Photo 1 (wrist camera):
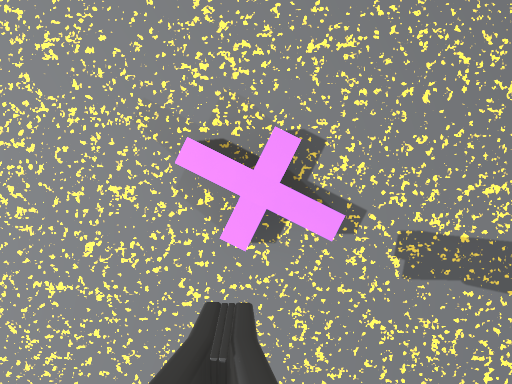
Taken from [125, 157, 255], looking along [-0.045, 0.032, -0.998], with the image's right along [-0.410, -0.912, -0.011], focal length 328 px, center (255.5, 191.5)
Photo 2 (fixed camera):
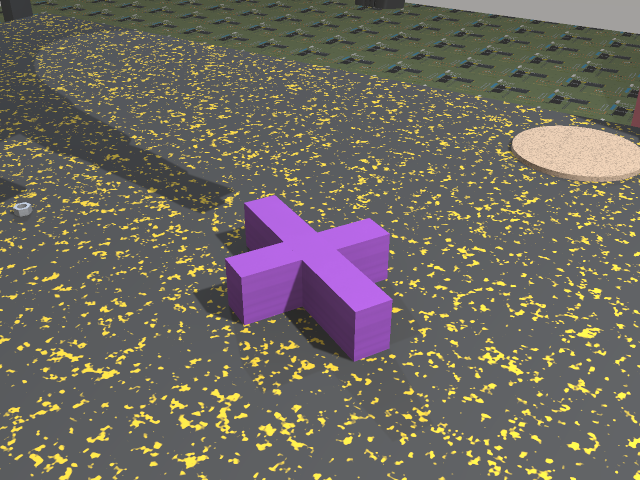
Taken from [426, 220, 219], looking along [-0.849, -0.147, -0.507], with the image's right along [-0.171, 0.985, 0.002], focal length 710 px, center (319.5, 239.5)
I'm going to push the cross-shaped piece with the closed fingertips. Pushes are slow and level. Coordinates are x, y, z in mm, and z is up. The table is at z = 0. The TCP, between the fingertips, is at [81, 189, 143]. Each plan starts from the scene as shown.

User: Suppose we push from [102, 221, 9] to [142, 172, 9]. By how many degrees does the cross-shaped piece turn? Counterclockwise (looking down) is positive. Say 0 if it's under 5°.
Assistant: -22

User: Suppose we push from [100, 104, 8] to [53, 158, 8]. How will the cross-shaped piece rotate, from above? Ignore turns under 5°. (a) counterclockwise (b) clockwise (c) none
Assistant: b

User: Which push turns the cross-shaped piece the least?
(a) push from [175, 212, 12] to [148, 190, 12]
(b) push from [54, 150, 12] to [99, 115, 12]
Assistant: (a)

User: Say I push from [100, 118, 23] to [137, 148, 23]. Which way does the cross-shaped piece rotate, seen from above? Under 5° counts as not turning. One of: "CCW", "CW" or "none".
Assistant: CCW

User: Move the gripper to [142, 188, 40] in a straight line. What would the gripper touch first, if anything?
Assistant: Nothing

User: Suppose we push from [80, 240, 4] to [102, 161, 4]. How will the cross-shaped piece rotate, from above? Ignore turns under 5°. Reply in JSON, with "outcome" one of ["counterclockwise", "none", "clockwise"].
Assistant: {"outcome": "counterclockwise"}
